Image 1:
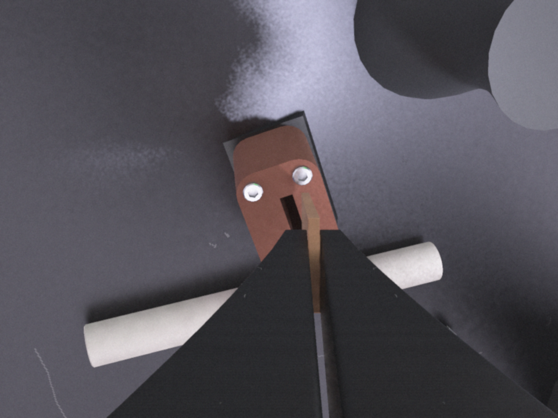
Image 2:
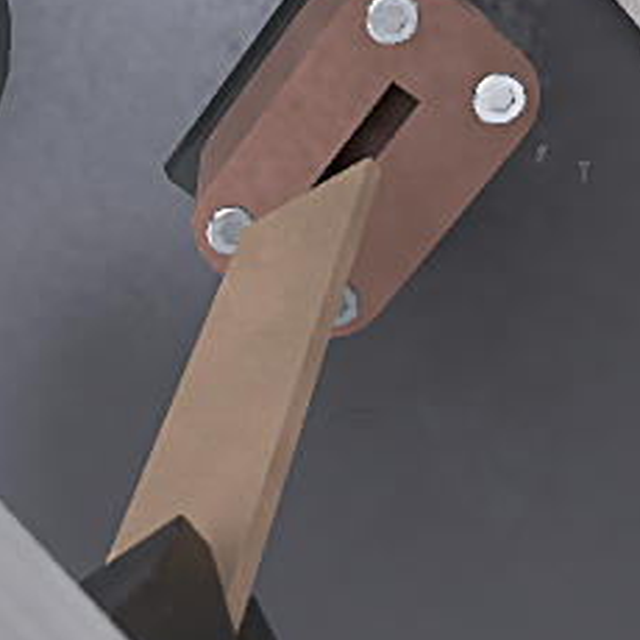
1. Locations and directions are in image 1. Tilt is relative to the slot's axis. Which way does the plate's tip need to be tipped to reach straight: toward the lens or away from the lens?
Toward the lens, by 21.2°.

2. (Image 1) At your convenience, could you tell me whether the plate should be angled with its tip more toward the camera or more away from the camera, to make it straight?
Toward

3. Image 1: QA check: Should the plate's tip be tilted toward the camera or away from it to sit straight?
The tip should be tilted 21.2° toward the camera.

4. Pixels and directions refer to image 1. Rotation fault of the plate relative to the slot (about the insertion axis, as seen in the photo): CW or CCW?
CW

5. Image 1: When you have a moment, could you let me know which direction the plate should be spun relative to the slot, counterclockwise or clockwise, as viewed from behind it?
Counterclockwise

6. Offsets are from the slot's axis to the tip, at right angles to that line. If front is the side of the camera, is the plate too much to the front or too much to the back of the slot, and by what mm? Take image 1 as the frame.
Too much to the front, 5 mm.

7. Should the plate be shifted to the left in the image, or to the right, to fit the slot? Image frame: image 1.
It should be shifted to the left.
